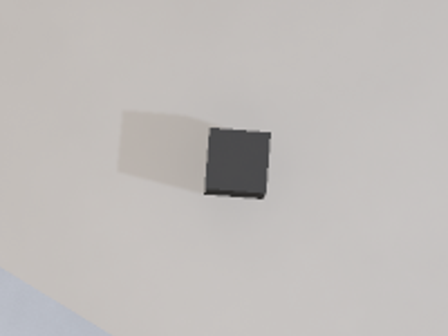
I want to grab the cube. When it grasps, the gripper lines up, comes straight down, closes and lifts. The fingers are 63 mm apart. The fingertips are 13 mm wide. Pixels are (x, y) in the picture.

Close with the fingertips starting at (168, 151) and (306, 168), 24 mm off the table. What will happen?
It's held firmly, and lifts cleanly.
